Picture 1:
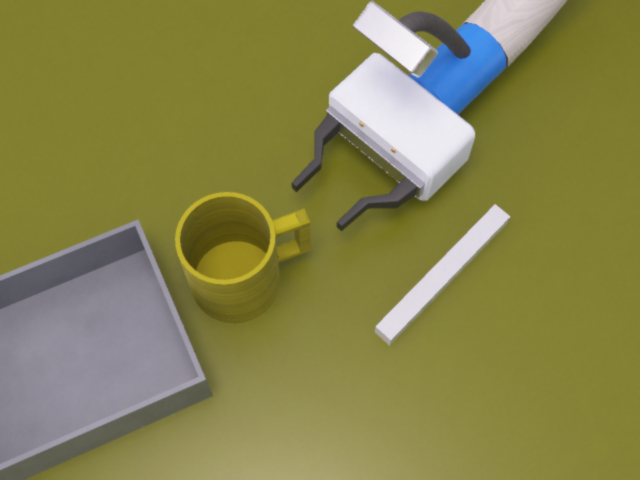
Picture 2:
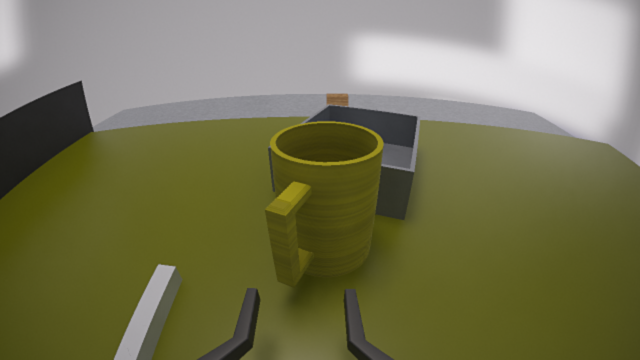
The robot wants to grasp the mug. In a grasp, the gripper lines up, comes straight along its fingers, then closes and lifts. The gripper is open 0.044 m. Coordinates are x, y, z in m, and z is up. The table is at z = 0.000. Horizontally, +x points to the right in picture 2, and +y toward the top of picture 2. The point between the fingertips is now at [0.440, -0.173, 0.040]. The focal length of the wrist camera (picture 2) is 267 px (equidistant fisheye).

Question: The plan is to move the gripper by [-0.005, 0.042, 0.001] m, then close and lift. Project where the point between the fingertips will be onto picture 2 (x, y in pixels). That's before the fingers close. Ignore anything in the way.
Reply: [296, 239]

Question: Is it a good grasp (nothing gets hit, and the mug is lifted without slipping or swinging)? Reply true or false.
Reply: true
